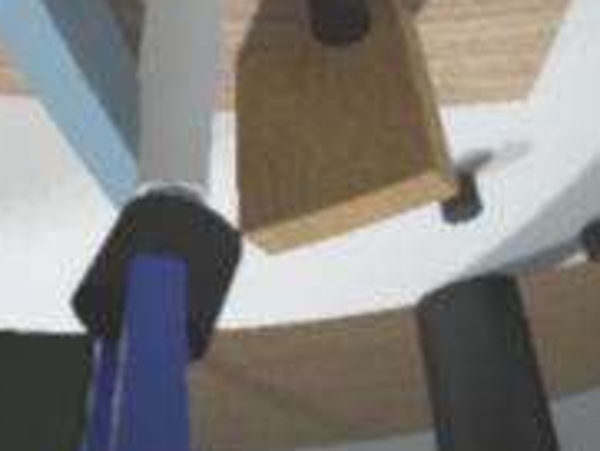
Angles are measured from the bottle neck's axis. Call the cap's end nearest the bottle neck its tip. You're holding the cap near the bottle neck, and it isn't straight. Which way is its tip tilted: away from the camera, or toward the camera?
away

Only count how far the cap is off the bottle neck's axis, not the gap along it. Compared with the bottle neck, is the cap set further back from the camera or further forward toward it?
Further forward

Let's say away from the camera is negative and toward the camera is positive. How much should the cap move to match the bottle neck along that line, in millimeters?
-7.3 mm

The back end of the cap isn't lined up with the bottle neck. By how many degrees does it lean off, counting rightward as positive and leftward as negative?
-16.6°

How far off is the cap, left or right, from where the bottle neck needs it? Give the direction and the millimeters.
1.4 mm right

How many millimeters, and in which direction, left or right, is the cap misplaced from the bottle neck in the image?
1.4 mm, right
